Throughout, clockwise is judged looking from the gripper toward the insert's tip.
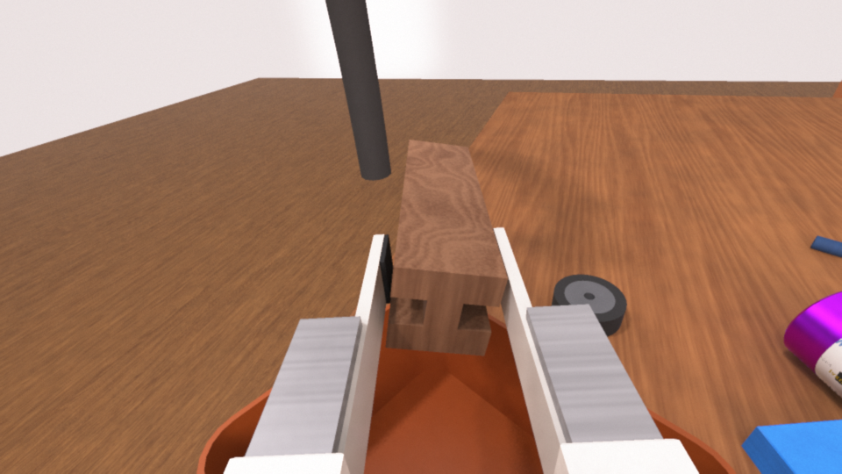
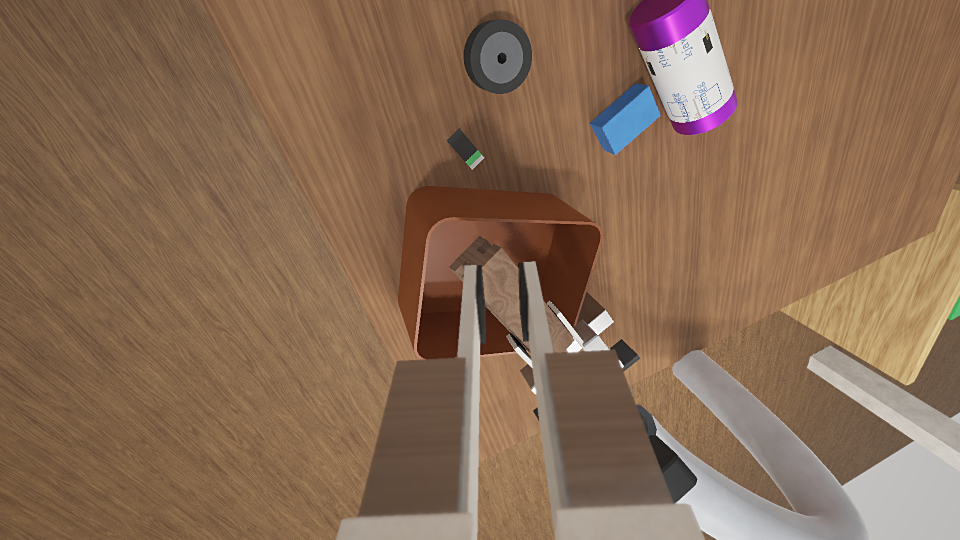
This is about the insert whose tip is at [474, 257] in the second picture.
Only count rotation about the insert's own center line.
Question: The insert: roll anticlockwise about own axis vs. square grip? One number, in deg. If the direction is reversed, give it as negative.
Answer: -11
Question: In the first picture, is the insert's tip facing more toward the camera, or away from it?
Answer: Away
